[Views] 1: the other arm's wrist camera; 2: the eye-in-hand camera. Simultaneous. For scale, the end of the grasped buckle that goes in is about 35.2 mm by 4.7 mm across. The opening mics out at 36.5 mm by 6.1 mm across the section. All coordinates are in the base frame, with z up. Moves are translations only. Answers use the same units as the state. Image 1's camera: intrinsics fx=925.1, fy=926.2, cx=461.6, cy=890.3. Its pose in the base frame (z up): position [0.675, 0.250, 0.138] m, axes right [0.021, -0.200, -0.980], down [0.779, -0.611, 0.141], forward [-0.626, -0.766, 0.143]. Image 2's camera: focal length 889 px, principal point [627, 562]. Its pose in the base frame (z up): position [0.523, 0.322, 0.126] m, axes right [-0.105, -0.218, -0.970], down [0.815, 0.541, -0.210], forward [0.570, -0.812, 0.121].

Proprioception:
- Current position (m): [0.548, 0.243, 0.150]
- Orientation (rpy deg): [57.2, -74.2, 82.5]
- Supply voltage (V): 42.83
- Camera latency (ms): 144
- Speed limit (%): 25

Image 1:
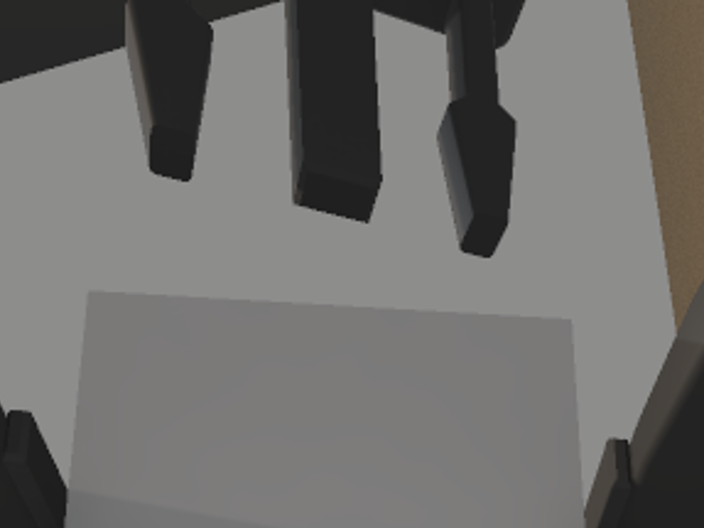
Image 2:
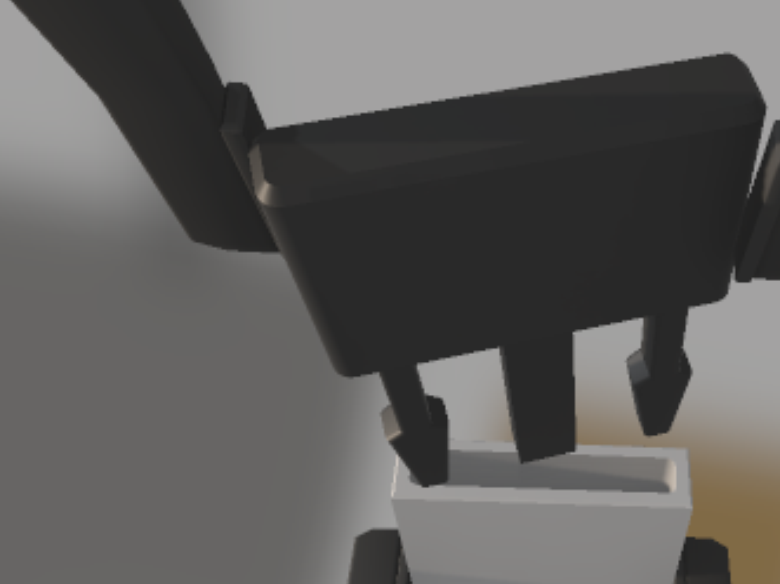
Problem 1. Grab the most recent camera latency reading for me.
144 ms

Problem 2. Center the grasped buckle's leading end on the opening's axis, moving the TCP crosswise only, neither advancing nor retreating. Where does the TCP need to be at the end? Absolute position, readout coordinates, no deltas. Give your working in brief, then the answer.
Now at [0.548, 0.243, 0.150]
Move by [-0.002, -0.004, 0.001]
x: 0.548 - 0.002 = 0.546
y: 0.243 - 0.004 = 0.239
z: 0.150 + 0.001 = 0.151
=> [0.546, 0.239, 0.151]
